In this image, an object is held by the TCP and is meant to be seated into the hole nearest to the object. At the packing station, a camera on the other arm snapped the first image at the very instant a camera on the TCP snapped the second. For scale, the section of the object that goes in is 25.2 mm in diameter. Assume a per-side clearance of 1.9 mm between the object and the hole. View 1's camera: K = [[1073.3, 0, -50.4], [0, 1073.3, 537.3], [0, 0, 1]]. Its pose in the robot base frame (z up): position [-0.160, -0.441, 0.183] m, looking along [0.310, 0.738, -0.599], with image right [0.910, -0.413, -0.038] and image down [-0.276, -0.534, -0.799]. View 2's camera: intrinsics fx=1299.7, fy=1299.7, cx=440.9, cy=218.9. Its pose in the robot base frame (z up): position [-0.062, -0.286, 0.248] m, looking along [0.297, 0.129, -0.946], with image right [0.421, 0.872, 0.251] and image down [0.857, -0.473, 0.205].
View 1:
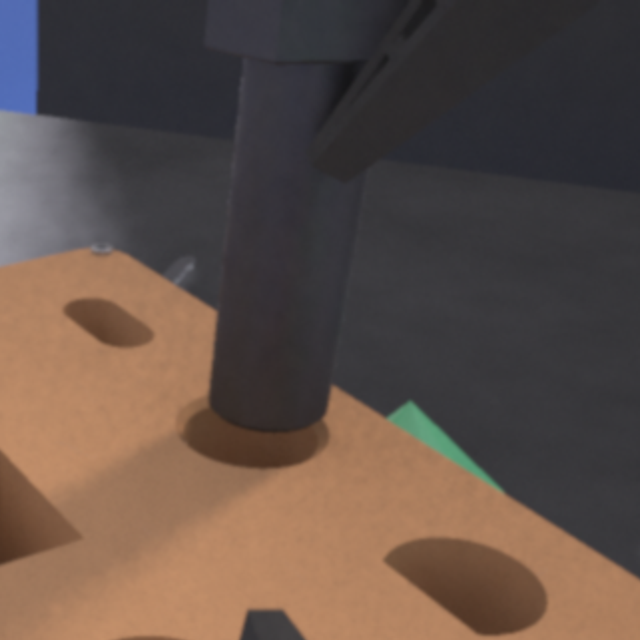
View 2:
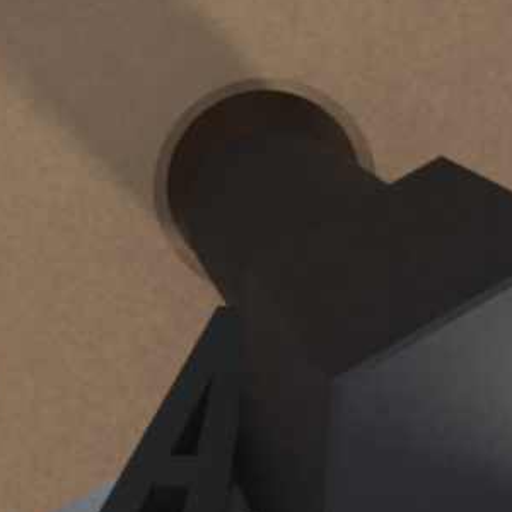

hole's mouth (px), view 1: [251, 427]
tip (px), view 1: [266, 409]
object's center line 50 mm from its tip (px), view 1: [298, 175]
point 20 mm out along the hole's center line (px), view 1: [263, 345]
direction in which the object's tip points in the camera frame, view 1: [0.03, 0.84, 0.54]
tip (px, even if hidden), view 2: [272, 212]
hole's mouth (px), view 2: [267, 188]
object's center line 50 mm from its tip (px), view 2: [361, 302]
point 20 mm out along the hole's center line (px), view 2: [285, 216]
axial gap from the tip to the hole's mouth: 0.0044 m
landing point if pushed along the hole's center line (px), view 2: [268, 206]
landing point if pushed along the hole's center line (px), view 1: [263, 427]
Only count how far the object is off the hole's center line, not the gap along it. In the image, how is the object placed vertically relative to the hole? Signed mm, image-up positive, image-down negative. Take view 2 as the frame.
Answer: -2.7 mm
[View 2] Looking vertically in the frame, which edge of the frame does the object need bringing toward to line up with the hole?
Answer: The top edge
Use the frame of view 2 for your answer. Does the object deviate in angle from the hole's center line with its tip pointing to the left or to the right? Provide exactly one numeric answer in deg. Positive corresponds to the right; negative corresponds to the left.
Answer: -4
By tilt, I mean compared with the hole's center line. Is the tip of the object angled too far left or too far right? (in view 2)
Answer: Too far left
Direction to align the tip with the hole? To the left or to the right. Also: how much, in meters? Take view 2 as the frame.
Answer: left, 0.0002 m
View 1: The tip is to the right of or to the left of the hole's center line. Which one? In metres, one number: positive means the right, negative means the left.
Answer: 0.0025
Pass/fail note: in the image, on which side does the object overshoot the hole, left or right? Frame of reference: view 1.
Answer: Right
